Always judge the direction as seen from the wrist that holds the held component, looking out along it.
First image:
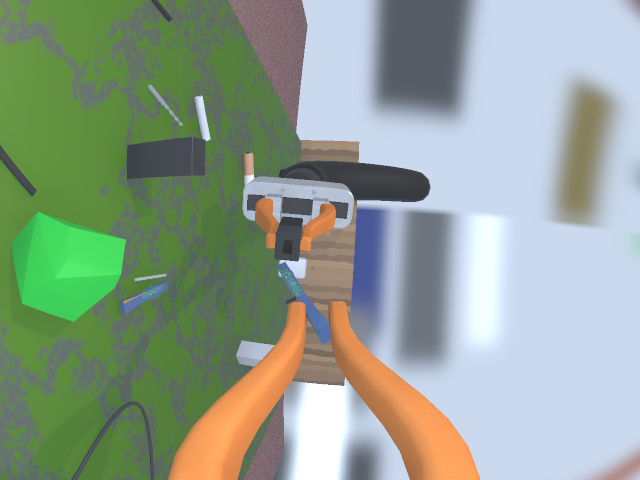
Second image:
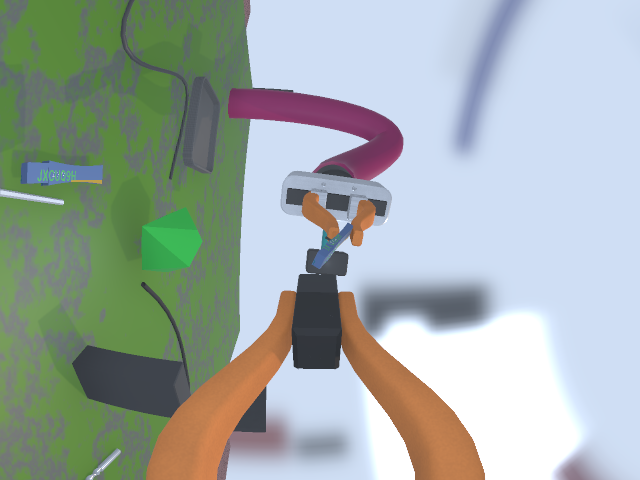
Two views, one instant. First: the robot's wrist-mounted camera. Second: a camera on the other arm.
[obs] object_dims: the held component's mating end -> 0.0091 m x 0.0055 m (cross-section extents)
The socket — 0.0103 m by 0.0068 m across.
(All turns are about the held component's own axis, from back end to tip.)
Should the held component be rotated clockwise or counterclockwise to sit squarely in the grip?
clockwise
